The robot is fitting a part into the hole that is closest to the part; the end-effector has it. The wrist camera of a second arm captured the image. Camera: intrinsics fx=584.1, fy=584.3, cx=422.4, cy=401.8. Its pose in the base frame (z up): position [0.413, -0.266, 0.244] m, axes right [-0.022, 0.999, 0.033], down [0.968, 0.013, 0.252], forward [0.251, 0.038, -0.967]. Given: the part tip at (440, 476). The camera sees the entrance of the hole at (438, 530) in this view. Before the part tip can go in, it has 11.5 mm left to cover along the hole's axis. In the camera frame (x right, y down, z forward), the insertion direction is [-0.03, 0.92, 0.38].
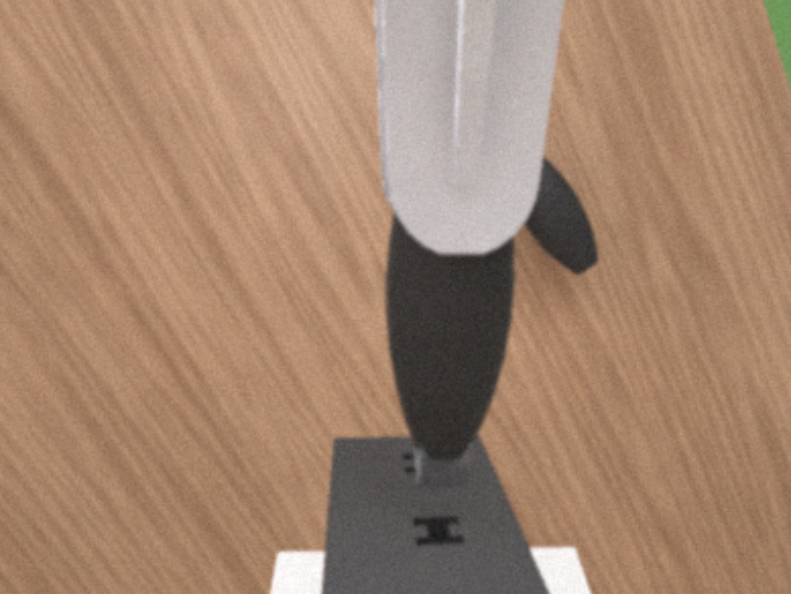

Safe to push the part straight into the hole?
Yes. It's lined up and straight, so guide it straight in.

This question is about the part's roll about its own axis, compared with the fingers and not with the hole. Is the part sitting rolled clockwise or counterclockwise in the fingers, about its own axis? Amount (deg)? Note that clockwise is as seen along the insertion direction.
0 deg

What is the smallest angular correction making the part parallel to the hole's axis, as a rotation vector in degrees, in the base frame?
[0, 0, 0]

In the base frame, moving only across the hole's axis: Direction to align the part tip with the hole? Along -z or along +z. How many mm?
0 mm

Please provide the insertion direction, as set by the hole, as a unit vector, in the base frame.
[0.99, 0.00, -0.14]

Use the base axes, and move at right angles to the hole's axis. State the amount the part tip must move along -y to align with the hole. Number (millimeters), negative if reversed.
0

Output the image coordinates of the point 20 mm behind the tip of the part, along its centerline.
(445, 370)

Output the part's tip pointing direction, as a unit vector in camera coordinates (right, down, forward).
[-0.03, 0.92, 0.38]

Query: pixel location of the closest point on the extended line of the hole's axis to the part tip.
(440, 476)

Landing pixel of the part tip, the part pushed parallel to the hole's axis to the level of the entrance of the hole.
(438, 530)
